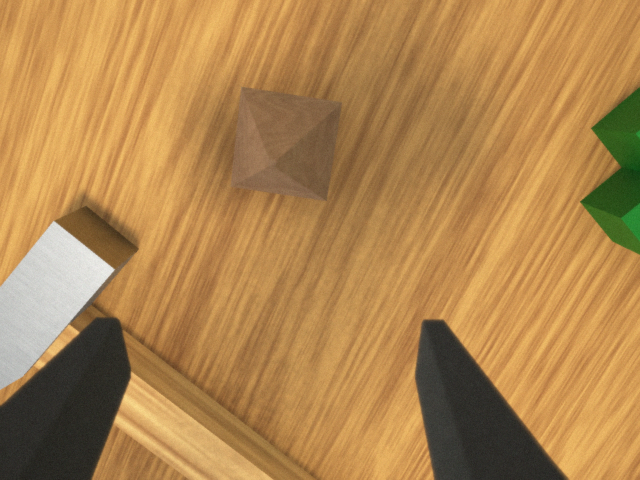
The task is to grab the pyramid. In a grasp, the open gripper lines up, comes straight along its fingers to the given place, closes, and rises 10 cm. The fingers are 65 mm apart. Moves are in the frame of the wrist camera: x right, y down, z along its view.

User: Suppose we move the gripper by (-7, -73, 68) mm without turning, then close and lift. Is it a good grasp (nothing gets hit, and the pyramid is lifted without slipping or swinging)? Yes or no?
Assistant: No

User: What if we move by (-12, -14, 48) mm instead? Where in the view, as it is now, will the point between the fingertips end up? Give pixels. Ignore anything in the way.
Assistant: (248, 271)

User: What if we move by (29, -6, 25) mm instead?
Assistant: (388, 303)
